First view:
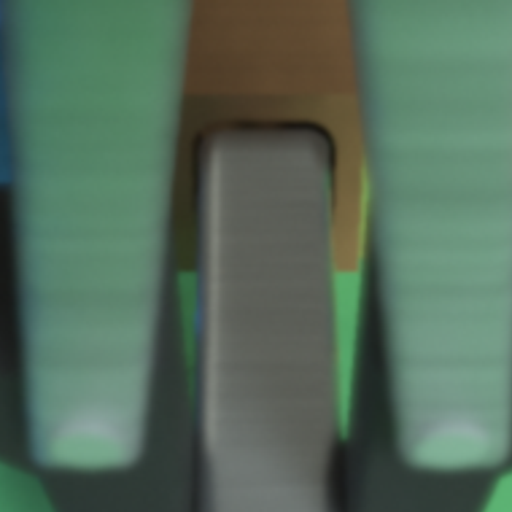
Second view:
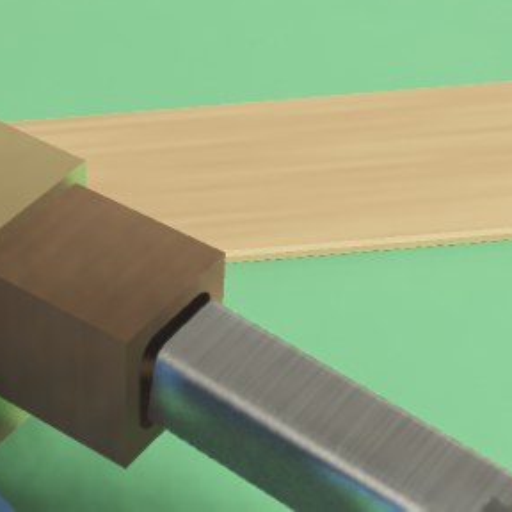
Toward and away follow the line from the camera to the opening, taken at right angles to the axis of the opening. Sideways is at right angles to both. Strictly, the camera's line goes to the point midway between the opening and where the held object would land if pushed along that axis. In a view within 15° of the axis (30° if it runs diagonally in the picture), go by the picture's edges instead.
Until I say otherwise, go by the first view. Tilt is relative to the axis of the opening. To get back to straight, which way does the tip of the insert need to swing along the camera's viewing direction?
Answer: Away from the camera

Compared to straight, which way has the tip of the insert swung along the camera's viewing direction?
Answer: Toward the camera

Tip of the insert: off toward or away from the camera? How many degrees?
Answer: Toward, 6°

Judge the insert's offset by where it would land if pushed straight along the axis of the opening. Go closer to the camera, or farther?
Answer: Farther.

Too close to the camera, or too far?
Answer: Too close.
